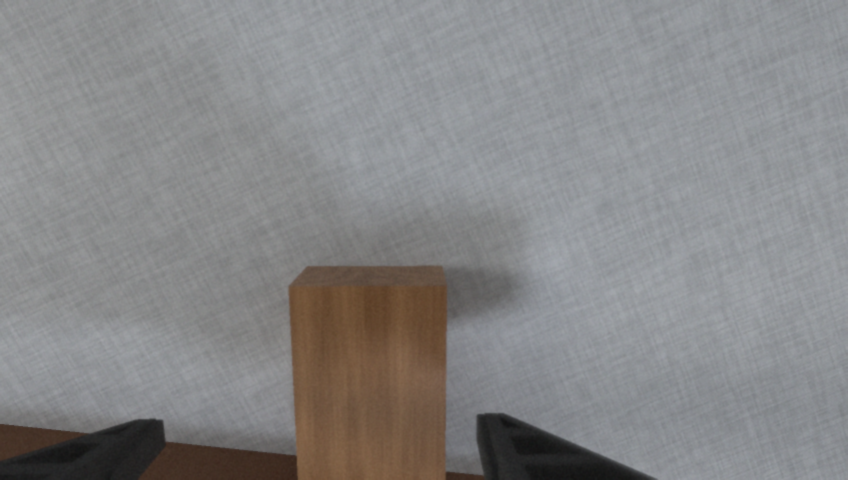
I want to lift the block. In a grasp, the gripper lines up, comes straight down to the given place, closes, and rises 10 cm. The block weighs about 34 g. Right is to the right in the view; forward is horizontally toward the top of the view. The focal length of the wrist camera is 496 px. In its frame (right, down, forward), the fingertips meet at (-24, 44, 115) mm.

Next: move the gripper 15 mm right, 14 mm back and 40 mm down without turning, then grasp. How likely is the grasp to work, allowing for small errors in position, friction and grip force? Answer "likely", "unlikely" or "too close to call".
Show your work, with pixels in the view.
Open fingertips: (278, 400) and (505, 397)
Their height above the table: 5 mm
Way in: clear.
The fingers overlap it by 18 mm from their tips.
Width at the pads: 42 mm
Once gripped, the pads press on it head-on.
Weight: about 34 g
Center of mass: (373, 370), 13 mm horizontally from the middle of where it's gripped
The pads can hold that.
Answer: likely
